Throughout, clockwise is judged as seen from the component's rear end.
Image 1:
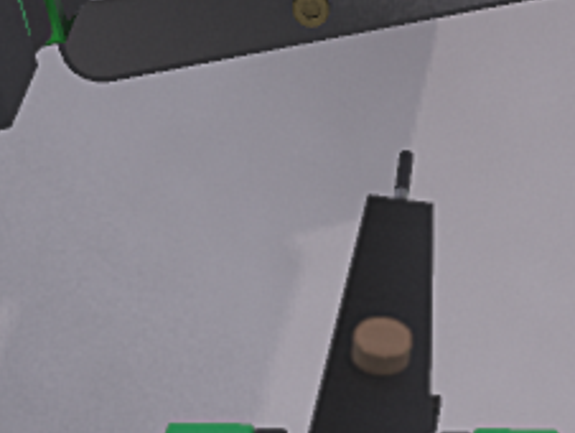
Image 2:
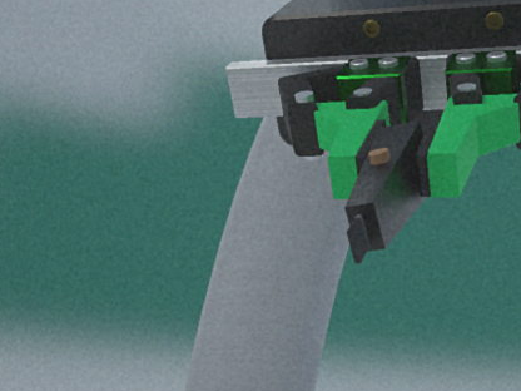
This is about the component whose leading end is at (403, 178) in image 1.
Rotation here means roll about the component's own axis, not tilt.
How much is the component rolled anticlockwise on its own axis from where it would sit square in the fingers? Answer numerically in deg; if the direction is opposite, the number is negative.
-8.5
